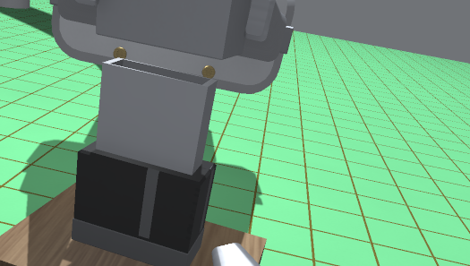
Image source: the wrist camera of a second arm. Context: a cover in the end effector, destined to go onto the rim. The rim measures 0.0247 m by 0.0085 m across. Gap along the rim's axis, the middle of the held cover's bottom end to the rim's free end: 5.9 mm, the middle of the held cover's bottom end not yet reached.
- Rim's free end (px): [160, 71]
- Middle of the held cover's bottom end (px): [169, 44]
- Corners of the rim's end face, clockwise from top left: [102, 62], [118, 57], [217, 80], [207, 86]
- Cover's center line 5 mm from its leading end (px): [172, 20]
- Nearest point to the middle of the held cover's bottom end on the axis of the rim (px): [164, 44]
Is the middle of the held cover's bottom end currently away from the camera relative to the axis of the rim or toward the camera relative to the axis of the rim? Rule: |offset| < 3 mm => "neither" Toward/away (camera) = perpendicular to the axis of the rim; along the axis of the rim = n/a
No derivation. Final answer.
neither
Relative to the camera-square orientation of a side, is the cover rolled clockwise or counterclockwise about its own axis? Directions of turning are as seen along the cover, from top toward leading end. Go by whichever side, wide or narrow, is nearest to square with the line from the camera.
Clockwise
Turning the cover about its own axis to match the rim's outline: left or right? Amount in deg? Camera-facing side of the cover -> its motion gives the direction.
Right, 6°
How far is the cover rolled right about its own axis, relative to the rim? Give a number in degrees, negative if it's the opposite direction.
-6
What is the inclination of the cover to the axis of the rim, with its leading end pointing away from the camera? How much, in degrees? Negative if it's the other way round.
-1
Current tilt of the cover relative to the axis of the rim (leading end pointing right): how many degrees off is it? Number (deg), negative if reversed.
1
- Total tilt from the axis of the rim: 2°
